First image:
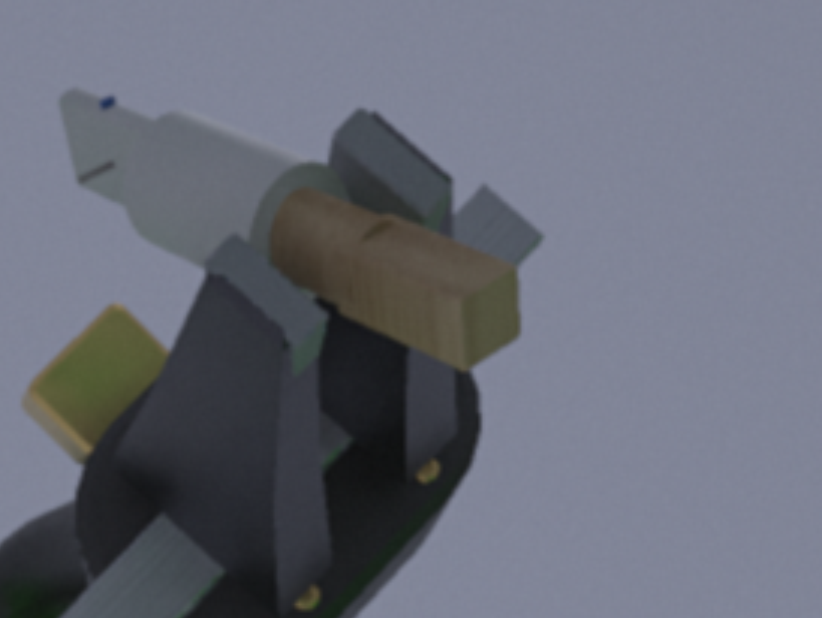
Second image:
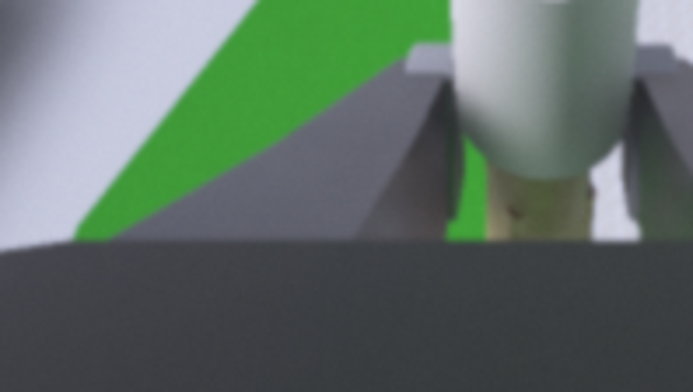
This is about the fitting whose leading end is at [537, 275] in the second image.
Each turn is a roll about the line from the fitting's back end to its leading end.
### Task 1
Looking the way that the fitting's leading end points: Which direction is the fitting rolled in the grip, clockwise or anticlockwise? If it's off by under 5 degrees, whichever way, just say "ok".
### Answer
Anticlockwise

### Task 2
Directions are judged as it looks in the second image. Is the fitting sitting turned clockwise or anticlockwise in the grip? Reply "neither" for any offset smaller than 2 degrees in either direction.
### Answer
Anticlockwise
